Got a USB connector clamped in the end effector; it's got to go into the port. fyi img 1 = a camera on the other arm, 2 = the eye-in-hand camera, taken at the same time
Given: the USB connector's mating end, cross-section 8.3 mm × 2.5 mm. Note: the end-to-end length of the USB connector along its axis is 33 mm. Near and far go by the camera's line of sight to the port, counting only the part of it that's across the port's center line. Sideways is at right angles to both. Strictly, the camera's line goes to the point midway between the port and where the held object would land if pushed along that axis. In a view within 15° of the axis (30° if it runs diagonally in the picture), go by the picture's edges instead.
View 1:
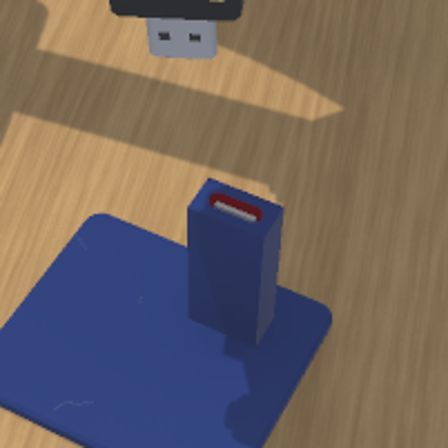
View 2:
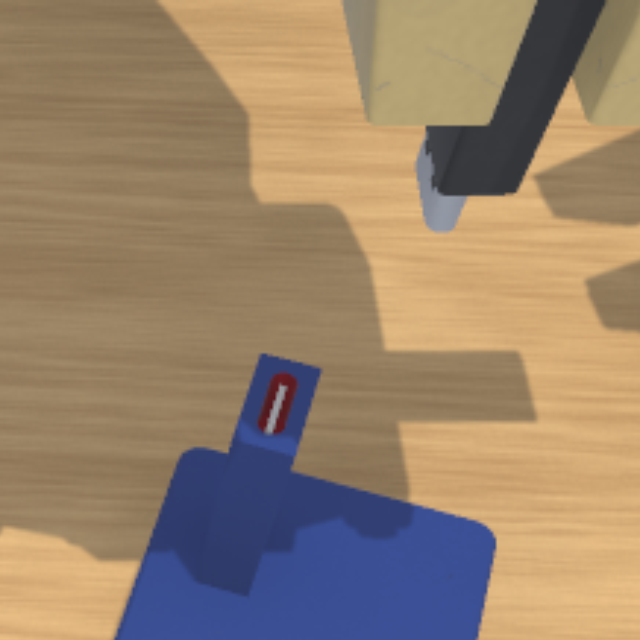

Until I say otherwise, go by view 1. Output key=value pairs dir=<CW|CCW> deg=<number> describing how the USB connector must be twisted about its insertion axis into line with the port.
dir=CW deg=19
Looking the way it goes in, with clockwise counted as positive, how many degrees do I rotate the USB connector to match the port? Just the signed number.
+19
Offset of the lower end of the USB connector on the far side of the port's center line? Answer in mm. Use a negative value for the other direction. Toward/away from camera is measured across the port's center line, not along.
-5
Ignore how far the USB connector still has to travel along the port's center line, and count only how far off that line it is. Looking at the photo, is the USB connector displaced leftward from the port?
Yes
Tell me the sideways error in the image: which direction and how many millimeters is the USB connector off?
Left, 7 mm
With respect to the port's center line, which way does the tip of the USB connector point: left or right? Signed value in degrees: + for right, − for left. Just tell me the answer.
+4
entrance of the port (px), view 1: (235, 207)
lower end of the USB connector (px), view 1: (183, 52)
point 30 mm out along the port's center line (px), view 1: (242, 48)
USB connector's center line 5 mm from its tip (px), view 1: (180, 18)
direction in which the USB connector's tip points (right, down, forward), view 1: [0.07, 0.59, 0.80]
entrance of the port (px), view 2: (277, 403)
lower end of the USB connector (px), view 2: (434, 195)
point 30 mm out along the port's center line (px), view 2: (346, 171)
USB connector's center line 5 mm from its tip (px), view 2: (453, 145)
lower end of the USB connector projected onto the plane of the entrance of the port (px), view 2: (336, 451)
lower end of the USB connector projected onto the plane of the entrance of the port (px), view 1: (186, 230)
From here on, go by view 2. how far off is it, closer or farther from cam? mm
closer, 4 mm
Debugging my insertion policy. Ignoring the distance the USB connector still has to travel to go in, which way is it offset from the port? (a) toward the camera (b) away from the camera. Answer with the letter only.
a
